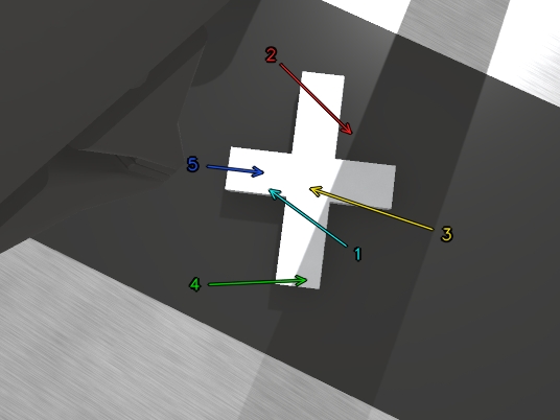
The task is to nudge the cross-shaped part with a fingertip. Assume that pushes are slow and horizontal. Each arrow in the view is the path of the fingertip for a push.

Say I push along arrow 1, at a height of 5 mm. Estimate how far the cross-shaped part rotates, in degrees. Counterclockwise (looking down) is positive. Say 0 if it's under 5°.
-38

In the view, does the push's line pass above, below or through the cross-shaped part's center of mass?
Below it

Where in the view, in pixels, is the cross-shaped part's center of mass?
[311, 179]

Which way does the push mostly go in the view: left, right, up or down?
left
